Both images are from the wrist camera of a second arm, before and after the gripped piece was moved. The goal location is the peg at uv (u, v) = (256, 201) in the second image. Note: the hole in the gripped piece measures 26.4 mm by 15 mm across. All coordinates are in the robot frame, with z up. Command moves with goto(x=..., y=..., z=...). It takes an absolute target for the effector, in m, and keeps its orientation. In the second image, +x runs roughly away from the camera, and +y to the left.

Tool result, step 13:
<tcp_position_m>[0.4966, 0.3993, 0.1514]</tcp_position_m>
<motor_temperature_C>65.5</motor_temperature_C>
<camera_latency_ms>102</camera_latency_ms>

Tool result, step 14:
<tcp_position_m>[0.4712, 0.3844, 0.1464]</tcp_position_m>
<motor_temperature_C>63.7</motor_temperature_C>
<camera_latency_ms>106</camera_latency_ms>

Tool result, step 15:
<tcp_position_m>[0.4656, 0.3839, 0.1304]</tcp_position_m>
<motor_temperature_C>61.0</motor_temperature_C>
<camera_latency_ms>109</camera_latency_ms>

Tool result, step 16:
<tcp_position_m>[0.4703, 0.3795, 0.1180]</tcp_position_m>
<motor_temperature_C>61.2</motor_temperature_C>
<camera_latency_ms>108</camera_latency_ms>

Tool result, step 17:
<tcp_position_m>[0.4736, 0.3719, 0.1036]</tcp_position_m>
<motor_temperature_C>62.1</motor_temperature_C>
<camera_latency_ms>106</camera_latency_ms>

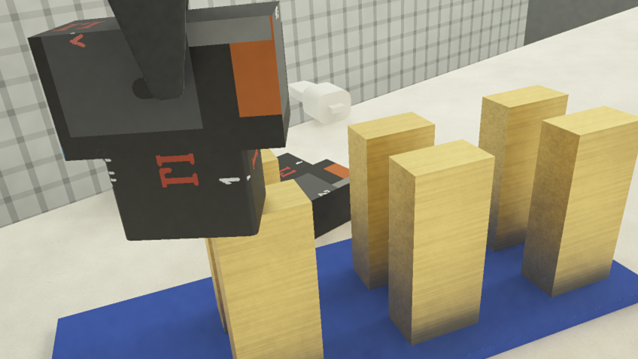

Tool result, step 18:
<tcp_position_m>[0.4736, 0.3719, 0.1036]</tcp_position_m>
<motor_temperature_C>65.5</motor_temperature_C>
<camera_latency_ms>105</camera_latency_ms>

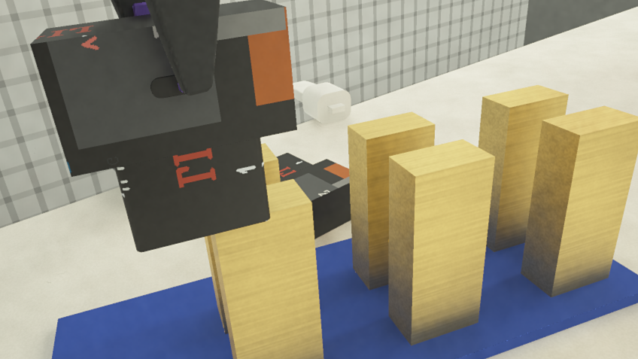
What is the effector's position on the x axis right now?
0.4736
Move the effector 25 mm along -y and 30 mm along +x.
goto(x=0.5036, y=0.3469, z=0.1036)
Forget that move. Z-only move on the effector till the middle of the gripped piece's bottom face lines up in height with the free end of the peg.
goto(x=0.4736, y=0.3719, z=0.1033)
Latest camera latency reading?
105 ms
